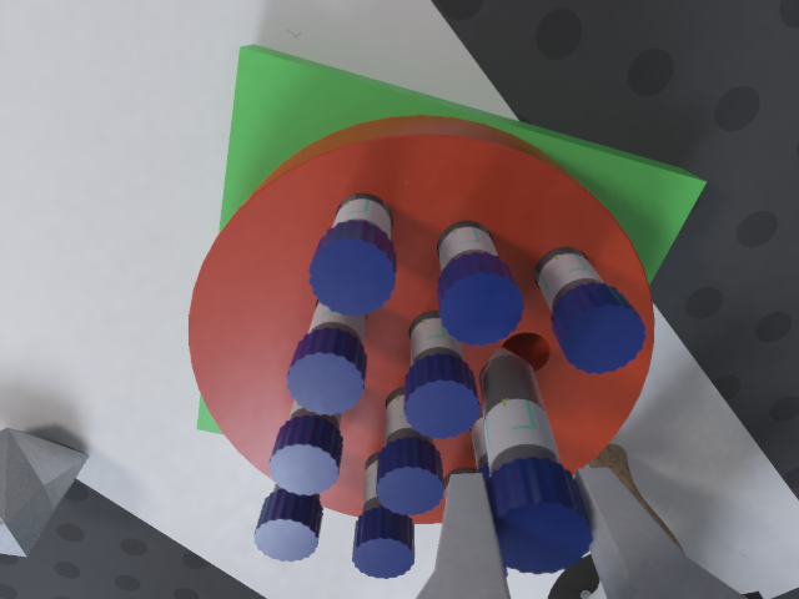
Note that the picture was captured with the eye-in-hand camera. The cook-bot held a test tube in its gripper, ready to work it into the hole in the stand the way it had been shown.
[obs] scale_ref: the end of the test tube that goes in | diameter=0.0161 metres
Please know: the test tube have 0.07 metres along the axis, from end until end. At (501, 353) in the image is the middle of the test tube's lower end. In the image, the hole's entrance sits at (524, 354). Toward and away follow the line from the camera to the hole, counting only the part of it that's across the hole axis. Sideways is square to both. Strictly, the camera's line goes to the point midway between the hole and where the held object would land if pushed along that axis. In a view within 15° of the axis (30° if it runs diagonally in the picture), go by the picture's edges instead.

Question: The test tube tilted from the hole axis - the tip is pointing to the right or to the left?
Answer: Right
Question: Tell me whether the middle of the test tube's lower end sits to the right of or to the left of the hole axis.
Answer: Left
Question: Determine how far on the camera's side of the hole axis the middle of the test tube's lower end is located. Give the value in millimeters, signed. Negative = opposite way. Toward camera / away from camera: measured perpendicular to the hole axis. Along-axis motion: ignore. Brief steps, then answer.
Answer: Tip at (501, 353), hole at (524, 354)
Gap along the axis ≈ 9.1 mm
Pushed straight in, it lands at (496, 337)
Its miss has a component of 23.4 px nearer to the camera
Scale that way ≈ 2.48 px/mm
Offset = 23.4 / 2.48 = 9.4 mm
So: 9.4
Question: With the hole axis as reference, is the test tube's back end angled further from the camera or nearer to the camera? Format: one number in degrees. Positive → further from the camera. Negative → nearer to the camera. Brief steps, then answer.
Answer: Tip at (501, 353)
50 mm back along its center line: (524, 466)
If it were straight, that would be at (535, 474)
The difference has a component of 10.1 px nearer to the camera
At about 3.14 px/mm, that's 10.1 / 3.14 = 3.2 mm
Its back end leans asin(3.2 / 50) = 4° that way, so its tip points further from the camera
So: -4
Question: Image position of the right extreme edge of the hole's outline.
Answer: (549, 346)
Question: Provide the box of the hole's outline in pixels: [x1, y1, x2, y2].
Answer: [498, 332, 550, 374]
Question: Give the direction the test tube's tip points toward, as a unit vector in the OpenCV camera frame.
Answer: [0.07, -0.43, 0.90]
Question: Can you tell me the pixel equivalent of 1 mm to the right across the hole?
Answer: 3.0
